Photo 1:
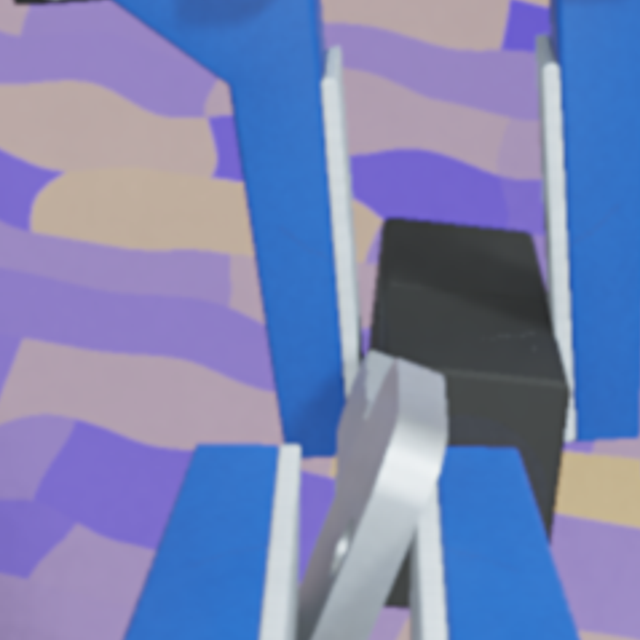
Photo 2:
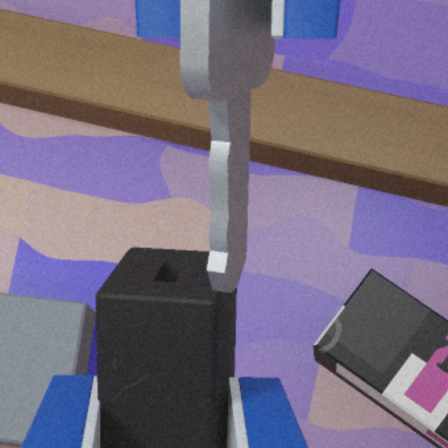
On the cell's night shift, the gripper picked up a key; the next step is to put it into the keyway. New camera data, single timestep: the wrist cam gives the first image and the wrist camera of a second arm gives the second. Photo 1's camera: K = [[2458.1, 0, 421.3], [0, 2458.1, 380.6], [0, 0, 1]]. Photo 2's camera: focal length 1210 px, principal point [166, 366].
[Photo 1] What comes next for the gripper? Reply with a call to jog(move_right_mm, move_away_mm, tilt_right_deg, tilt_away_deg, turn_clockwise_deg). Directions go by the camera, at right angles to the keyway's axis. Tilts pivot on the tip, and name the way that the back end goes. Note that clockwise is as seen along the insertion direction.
jog(6.9, 10.5, 0, 0, -15)
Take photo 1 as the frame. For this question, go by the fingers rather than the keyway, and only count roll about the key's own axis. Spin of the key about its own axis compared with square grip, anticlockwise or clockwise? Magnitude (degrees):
20.5° clockwise
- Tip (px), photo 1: [370, 378]
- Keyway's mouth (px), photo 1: [462, 496]
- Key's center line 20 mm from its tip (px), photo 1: [368, 461]
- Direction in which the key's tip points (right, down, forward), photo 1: [-0.01, -0.29, 0.96]
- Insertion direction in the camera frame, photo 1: [-0.01, -0.29, 0.96]
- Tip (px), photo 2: [225, 288]
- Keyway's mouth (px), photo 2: [169, 271]
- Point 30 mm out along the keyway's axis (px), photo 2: [170, 30]
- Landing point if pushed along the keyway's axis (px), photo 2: [224, 299]
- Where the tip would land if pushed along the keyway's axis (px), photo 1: [370, 372]
